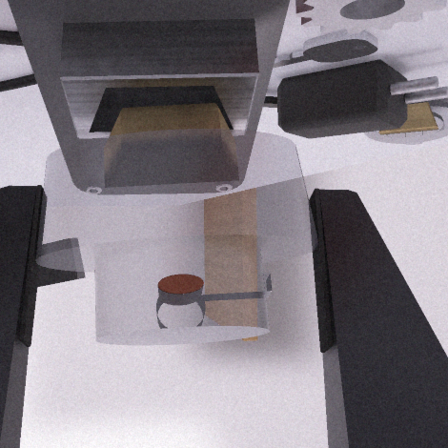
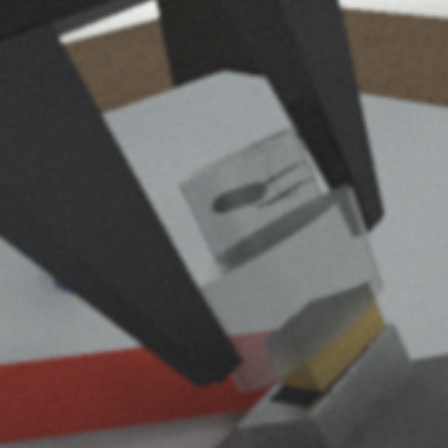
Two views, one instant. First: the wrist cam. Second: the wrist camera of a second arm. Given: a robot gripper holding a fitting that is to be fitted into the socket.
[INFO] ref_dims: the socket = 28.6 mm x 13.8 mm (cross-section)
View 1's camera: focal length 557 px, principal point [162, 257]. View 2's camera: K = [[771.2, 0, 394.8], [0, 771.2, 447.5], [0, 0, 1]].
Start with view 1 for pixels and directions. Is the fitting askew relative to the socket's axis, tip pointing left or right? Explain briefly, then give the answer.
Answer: Tip at [169, 122]
30 mm back along its center line: [178, 273]
If it were straight, that would be at [171, 272]
The difference has a component of 6.9 px right
At about 5.81 px/mm, that's 6.9 / 5.81 = 1.2 mm
Its back end leans asin(1.2 / 30) = 2° that way, so its tip points left
Final answer: Left
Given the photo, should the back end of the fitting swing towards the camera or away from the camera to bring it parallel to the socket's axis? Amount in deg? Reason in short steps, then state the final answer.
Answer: Tip at [169, 122]
30 mm back along its center line: [178, 273]
If it were straight, that would be at [171, 272]
The difference has a component of 1.4 px away from the camera
At about 1.84 px/mm, that's 1.4 / 1.84 = 0.8 mm
Its back end leans asin(0.8 / 30) = 2° that way, so its tip points towards the camera
Final answer: Towards, 2 degrees
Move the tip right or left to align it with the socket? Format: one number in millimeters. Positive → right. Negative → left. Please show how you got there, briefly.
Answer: Tip at [169, 122], socket at [160, 110]
Gap along the axis ≈ 0.8 mm
Pushed straight in, it lands at [169, 119]
Its miss has a component of 8.5 px right
Scale that way ≈ 5.32 px/mm
Offset = 8.5 / 5.32 = 1.6 mm
Final answer: -1.6
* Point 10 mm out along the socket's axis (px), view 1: [161, 157]
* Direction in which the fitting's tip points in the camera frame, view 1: [-0.05, -0.95, 0.32]
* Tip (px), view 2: [331, 361]
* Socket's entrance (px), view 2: [317, 371]
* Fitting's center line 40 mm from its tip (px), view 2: [240, 158]
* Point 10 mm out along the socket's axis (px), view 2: [294, 326]
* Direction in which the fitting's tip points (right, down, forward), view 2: [0.35, 0.82, 0.44]
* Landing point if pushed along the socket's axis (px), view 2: [333, 364]
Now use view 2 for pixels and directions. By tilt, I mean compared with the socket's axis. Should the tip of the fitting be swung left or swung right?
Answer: It should be swung right.
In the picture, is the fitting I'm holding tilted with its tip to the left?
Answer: Yes
